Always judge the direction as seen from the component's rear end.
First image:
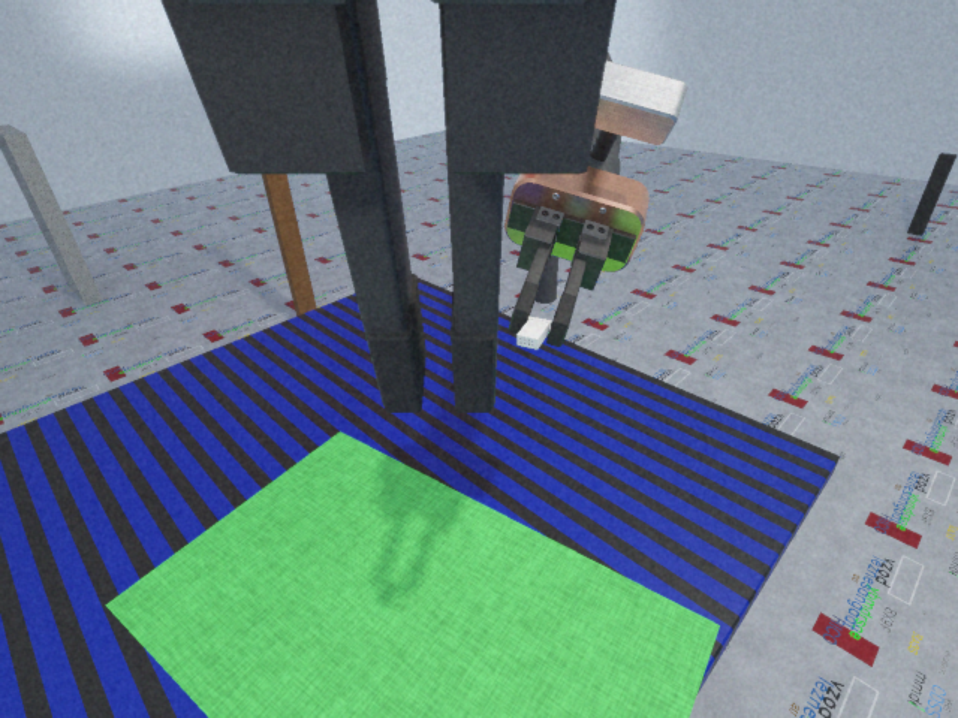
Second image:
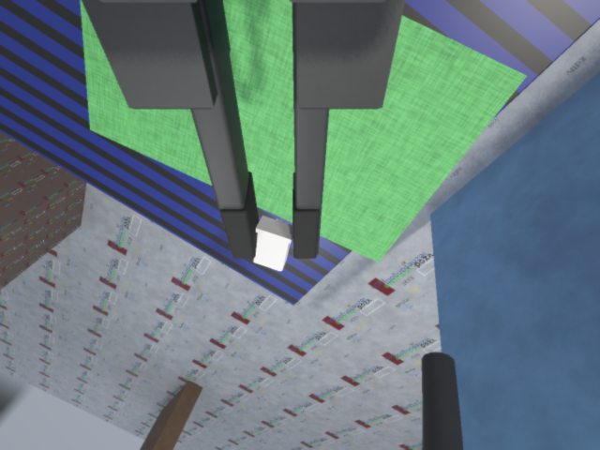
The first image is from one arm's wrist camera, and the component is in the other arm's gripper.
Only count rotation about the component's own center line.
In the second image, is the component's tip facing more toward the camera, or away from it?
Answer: away
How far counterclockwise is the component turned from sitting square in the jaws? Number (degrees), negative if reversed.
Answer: -15
